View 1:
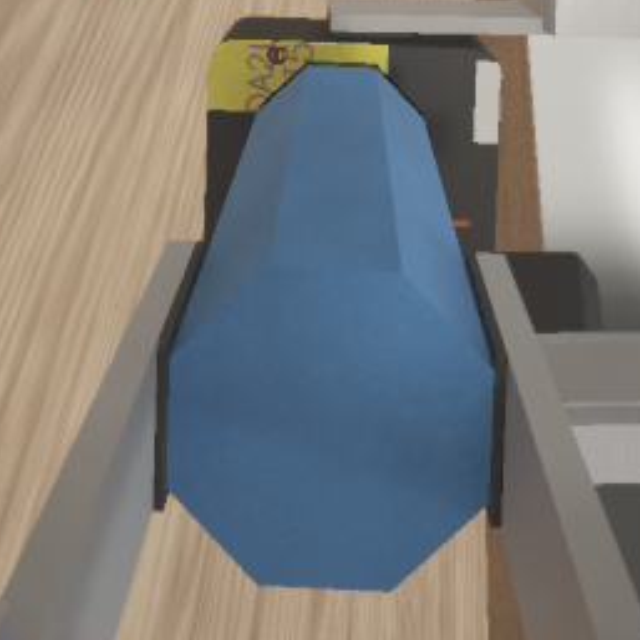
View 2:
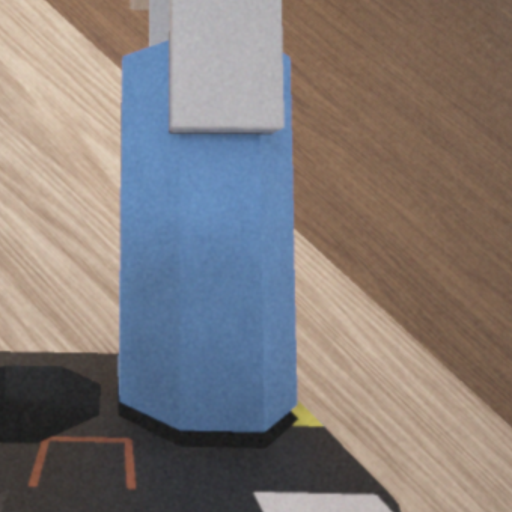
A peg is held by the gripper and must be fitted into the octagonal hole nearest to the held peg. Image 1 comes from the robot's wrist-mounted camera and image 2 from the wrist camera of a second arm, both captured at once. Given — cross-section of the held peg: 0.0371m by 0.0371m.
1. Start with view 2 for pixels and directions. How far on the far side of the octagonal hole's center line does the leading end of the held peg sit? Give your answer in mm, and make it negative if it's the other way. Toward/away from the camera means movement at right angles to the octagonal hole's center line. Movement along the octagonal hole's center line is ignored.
0.0
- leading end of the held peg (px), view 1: (338, 149)
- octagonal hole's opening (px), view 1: (339, 143)
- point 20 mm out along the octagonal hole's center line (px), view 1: (337, 186)
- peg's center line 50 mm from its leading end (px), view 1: (333, 293)
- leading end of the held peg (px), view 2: (200, 387)
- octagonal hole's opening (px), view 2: (200, 400)
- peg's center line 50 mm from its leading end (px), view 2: (199, 168)
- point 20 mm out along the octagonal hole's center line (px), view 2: (200, 310)
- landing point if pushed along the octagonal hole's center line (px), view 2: (200, 400)
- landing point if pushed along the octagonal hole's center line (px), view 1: (339, 143)
